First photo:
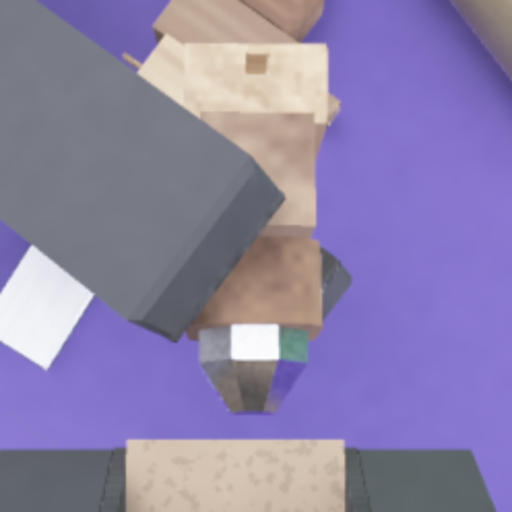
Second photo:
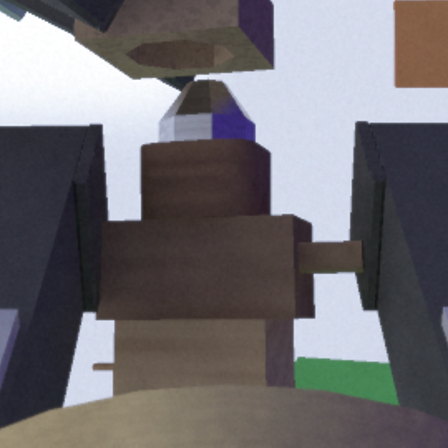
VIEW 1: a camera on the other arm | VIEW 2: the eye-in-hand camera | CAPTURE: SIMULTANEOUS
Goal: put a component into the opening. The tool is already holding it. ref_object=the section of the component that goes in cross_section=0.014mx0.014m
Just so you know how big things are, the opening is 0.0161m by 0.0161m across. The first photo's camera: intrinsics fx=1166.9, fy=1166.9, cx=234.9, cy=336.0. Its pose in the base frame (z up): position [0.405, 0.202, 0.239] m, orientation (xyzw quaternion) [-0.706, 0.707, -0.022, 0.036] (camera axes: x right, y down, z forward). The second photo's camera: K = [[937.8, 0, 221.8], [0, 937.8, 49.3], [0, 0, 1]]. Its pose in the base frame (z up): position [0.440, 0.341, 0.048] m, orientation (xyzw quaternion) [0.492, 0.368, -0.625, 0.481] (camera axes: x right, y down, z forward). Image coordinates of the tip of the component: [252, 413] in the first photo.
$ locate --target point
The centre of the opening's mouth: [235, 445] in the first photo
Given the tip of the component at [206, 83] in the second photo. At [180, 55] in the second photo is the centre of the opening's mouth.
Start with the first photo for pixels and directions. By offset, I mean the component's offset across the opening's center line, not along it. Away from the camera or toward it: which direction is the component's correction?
Toward the camera.
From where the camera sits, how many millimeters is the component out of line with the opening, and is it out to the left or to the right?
2.3 mm, to the right
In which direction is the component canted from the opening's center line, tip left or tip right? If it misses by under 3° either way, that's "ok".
ok
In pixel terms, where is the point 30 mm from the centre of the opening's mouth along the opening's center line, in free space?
[235, 213]
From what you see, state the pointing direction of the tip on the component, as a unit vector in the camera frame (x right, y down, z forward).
[0.00, 0.99, -0.14]
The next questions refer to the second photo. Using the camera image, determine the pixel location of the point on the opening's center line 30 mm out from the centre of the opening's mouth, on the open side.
[178, 250]
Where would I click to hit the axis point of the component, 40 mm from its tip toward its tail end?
[207, 350]
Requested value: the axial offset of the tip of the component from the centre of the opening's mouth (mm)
4.3 mm
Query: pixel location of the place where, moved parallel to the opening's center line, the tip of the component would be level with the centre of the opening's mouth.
[206, 57]
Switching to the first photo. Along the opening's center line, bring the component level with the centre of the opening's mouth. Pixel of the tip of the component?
[252, 446]
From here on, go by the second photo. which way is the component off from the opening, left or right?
right
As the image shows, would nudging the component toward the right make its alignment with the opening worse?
Yes
